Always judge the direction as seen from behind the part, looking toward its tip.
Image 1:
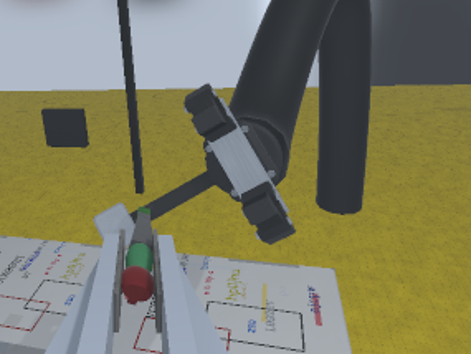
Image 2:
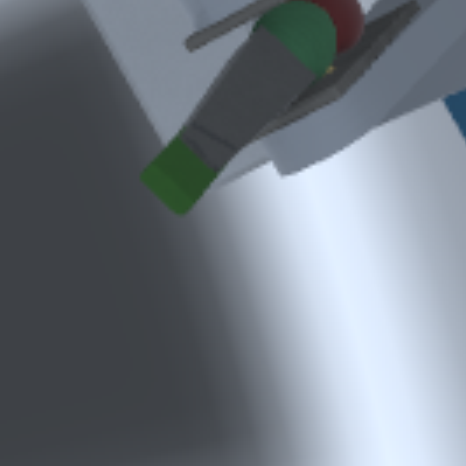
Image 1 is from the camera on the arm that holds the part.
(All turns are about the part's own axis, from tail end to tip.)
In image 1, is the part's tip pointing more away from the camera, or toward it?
Away

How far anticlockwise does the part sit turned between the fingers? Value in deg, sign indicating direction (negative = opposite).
-17

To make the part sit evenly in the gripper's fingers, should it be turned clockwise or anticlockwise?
Anticlockwise
